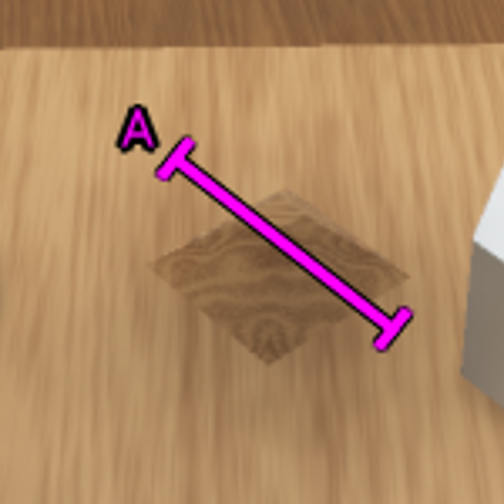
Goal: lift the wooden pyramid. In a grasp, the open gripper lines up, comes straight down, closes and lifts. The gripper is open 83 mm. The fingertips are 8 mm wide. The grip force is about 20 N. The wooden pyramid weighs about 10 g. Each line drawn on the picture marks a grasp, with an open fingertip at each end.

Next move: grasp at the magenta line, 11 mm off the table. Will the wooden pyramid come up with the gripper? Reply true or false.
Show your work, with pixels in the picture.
Open fingertips: (175, 158) and (392, 328)
Way in: clear.
The fingers overlap it by 8 mm from their tips.
They meet a corner or a slope.
That's too steep for friction to hold.
Answer: false
